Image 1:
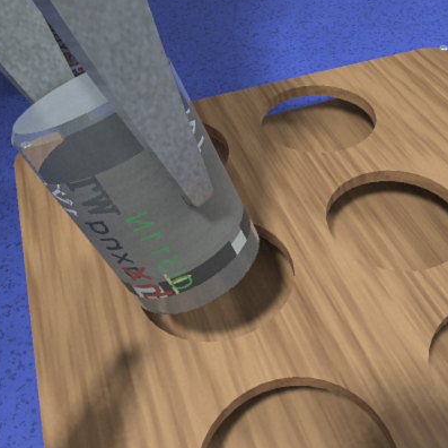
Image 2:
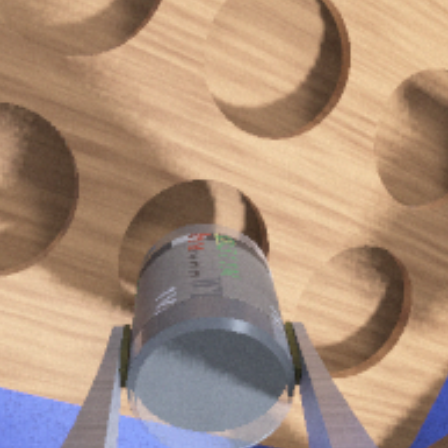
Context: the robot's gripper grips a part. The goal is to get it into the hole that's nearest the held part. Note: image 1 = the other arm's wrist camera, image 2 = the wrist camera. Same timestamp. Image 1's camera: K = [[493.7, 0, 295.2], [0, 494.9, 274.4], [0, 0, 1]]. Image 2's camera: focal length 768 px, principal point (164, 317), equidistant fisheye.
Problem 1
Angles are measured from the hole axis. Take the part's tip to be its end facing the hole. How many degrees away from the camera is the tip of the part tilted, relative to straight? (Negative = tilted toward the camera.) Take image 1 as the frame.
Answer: -14°

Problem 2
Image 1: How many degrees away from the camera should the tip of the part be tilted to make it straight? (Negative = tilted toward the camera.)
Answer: 14°

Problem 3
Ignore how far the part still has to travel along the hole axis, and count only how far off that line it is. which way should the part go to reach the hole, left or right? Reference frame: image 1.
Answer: right

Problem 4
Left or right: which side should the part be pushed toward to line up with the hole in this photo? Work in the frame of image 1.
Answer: right

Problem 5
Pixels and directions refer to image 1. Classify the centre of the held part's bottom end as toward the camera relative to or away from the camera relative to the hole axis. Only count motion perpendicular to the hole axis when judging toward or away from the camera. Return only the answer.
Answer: Toward

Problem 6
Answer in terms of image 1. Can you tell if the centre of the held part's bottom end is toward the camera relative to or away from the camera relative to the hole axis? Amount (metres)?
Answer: 0.0024 m toward

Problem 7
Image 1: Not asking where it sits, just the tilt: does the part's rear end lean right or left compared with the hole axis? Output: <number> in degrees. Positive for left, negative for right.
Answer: 16

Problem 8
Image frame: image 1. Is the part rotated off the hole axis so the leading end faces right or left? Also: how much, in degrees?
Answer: 16° right

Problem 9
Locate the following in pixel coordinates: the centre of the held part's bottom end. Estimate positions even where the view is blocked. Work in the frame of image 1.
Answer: (199, 267)

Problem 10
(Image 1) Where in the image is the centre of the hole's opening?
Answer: (216, 274)

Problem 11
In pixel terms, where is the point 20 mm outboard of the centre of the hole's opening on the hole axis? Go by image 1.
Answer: (207, 231)

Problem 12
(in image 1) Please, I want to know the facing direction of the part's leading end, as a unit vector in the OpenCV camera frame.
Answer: [0.33, 0.70, 0.63]

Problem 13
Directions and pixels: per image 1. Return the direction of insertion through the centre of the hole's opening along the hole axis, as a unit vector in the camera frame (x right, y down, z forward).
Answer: [0.00, 0.63, 0.78]

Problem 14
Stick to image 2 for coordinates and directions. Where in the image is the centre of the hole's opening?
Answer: (196, 259)

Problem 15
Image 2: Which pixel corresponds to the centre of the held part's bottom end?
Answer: (204, 283)

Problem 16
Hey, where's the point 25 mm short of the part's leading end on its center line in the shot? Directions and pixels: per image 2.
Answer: (207, 325)

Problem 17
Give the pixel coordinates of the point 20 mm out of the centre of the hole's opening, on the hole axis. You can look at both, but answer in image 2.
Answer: (221, 280)

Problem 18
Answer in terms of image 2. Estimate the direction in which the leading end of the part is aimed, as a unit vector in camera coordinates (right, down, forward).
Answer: [0.01, -0.50, 0.87]

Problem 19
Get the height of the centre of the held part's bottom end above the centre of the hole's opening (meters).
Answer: 0.0078

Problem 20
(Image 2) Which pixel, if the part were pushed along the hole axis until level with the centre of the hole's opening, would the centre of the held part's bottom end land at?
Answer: (194, 274)

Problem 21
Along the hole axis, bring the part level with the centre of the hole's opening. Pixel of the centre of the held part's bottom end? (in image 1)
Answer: (203, 283)
